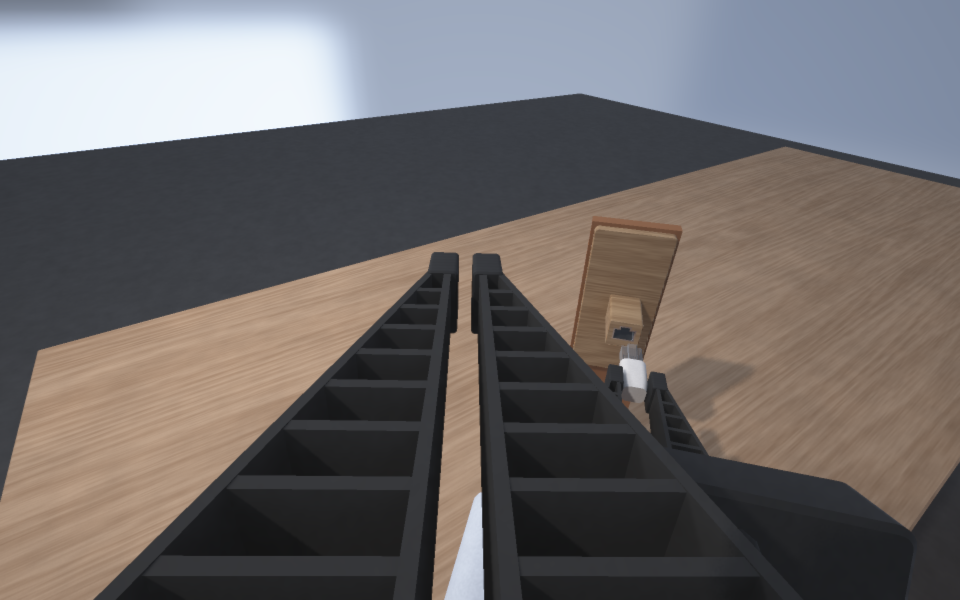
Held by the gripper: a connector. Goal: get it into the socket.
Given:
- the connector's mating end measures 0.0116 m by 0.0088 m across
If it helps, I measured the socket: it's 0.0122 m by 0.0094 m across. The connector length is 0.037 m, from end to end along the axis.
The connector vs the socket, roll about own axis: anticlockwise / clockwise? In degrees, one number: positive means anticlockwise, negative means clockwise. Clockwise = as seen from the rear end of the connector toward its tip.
0.0

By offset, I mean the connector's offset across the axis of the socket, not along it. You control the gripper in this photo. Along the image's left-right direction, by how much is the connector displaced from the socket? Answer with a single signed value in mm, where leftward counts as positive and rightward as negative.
-3.5 mm

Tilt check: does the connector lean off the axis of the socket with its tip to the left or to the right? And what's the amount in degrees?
Left, 0.7 deg

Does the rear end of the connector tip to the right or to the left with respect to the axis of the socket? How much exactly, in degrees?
Right, 0.7 deg

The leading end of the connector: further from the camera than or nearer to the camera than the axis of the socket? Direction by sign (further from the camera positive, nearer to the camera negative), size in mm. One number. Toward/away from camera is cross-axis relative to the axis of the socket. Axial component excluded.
-1.8

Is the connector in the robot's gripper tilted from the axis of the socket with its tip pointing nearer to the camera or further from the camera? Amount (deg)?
Further, 0.6 deg
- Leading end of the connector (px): [630, 350]
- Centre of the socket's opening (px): [623, 334]
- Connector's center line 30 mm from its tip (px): [632, 385]
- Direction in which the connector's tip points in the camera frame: [0.23, -0.54, 0.81]
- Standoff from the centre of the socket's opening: 18.1 mm
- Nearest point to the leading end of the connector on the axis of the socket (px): [624, 353]
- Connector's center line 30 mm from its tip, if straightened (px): [632, 385]
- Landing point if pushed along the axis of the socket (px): [629, 332]
